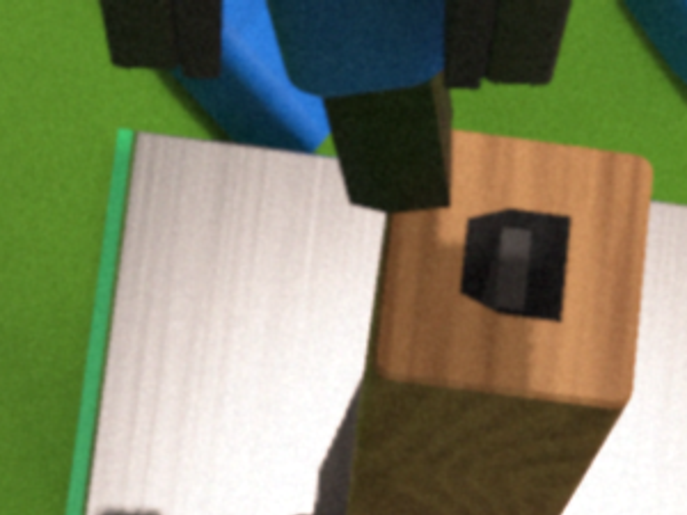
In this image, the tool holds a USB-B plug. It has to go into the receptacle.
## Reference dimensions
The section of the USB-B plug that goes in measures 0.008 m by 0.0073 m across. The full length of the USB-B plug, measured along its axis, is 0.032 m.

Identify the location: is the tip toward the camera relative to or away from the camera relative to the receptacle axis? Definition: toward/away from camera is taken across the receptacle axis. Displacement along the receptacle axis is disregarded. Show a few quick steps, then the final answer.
Tip at (401, 166), receptacle at (515, 262)
Gap along the axis ≈ 5.7 mm
Pushed straight in, it lands at (393, 216)
Its miss has a component of 14.3 px away from the camera
Scale that way ≈ 12.38 px/mm
Offset = 14.3 / 12.38 = 1.2 mm
Final answer: away
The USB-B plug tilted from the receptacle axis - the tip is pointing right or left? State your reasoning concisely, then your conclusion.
Tip at (401, 166)
10 mm back along its center line: (377, 50)
If it were straight, that would be at (417, 62)
The difference has a component of 42.0 px left
At about 15.79 px/mm, that's 42.0 / 15.79 = 2.7 mm
Its tail end leans asin(2.7 / 10) = 16° that way, so its tip points right
Final answer: right
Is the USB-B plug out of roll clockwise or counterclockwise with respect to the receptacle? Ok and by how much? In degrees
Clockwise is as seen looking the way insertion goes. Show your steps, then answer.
Across its tip, its midline runs from (350, 172) to (452, 160)
Matched to the receptacle, that would run from (351, 169) to (452, 164)
So it's rolled about 5° counterclockwise
Final answer: counterclockwise, 5°
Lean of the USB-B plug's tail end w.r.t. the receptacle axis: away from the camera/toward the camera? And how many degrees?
away, 3°
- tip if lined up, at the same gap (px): (530, 215)
